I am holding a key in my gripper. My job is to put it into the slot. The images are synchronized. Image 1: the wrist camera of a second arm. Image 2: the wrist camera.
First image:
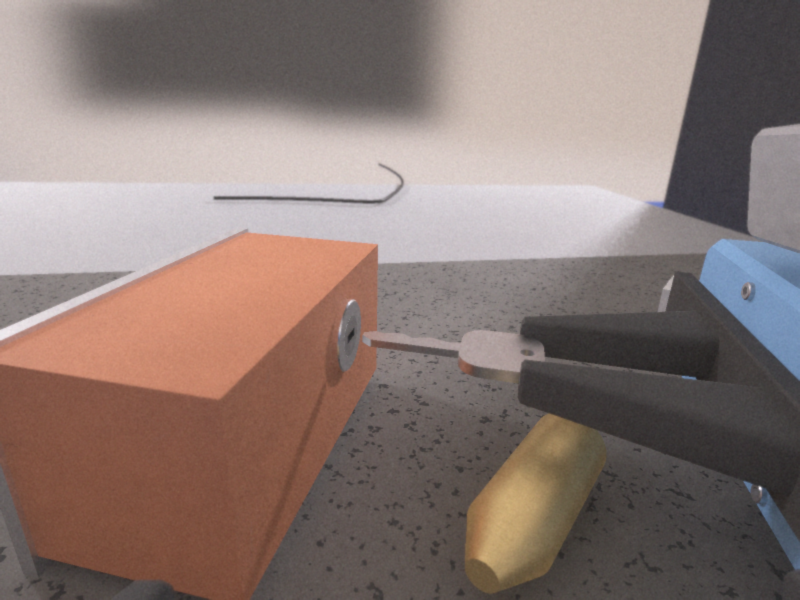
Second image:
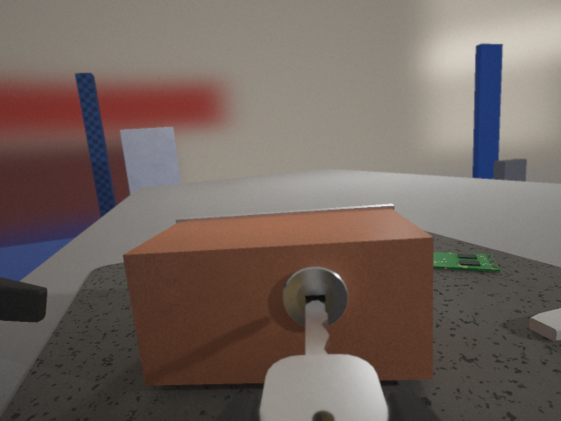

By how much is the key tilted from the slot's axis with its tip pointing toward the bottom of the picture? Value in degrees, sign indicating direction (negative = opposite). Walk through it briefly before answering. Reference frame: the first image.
Tip at (363, 337)
50 mm back along its center line: (535, 359)
If it were straight, that would be at (535, 359)
The difference has a component of 0.0 px toward the bottom of the picture
At about 3.59 px/mm, that's 0.0 / 3.59 = 0.0 mm
Its rear end leans asin(0.0 / 50) = 0° that way
=> 0
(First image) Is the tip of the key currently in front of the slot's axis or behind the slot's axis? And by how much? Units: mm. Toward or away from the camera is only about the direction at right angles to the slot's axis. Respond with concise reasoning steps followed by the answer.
The first image: tip at (363, 337), slot at (350, 335)
The second image: tip at (315, 304), slot at (315, 298)
Let g be the gap along the axis, d the offset away from the first image's camera, and s the offset downward in the first image
s ≈ -0.1 mm
In the first image it looks 3.8 mm out along the axis: 0.96 g + 0.28 d = 3.8
In the second image it looks 0.0 mm across the axis (right is positive): 0.89 d - 0.46 s = 0.0
Solving: g = 4.0 mm, d = -0.1 mm
=> 0.1 mm in front
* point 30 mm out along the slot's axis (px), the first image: (449, 348)
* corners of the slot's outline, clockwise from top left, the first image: (354, 327), (354, 335), (347, 344), (347, 336)
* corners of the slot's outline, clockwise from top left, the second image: (305, 295), (325, 294), (325, 302), (305, 302)
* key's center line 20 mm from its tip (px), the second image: (318, 339)
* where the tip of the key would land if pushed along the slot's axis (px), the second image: (315, 298)
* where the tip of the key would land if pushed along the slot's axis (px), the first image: (350, 335)
